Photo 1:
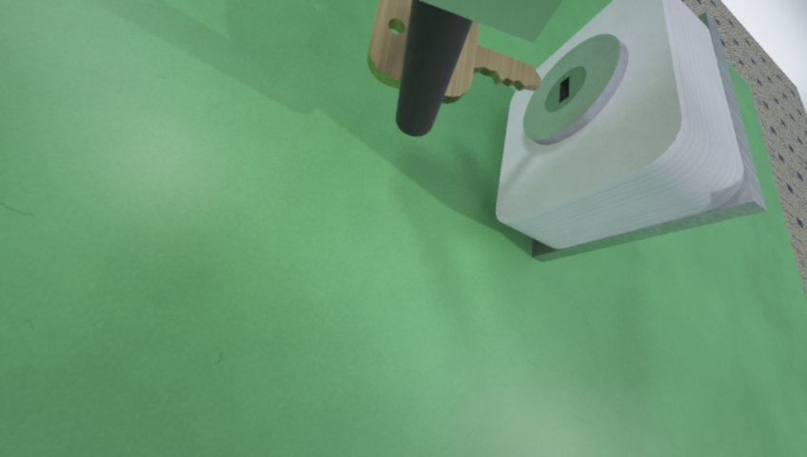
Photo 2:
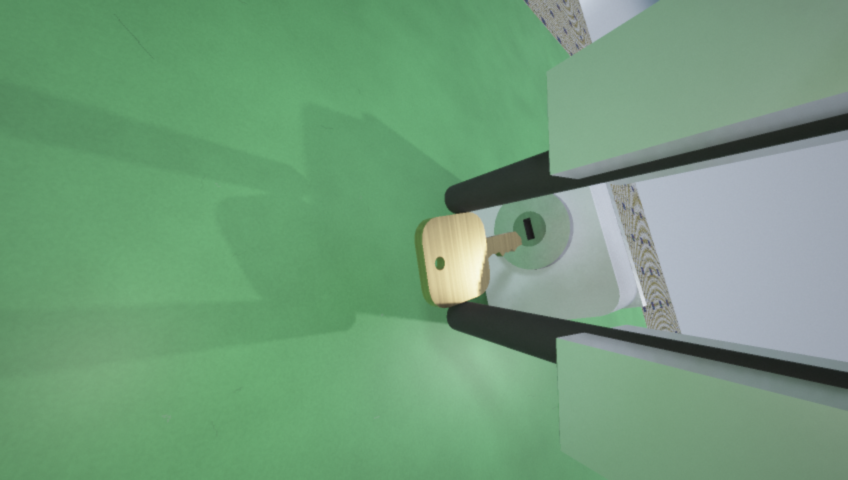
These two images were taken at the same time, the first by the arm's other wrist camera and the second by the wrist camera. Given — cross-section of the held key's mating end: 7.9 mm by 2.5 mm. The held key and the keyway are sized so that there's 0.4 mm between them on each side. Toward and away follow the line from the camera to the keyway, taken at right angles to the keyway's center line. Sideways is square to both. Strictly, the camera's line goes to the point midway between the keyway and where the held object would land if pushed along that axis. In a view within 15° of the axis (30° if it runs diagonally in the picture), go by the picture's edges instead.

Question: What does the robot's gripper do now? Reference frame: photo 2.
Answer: Tilt the held key's tail end 11° up in the image and 5° closer to the camera, pivoting on its tip. Twist it 12° counterclockwise, as seen from its tail end. Shift the held key 5.0 mm up in the image and 1.6 mm farther from the camera. Then slide it straight in.
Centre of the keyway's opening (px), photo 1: (564, 89)
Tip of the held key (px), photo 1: (537, 84)
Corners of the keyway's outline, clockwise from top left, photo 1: (560, 83), (569, 75), (569, 96), (559, 103)
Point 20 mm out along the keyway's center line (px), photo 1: (512, 51)
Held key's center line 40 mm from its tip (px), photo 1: (399, 33)
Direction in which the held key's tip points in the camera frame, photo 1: [0.95, 0.20, 0.25]
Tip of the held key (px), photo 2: (518, 241)
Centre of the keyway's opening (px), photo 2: (528, 228)
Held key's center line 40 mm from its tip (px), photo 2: (438, 262)
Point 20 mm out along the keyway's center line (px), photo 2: (501, 225)
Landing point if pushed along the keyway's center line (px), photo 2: (531, 242)
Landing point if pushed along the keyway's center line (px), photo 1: (563, 103)
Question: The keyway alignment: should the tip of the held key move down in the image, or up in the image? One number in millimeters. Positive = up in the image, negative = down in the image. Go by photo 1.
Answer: 2.8
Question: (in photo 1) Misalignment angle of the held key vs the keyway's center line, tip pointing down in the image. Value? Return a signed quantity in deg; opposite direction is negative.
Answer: -11
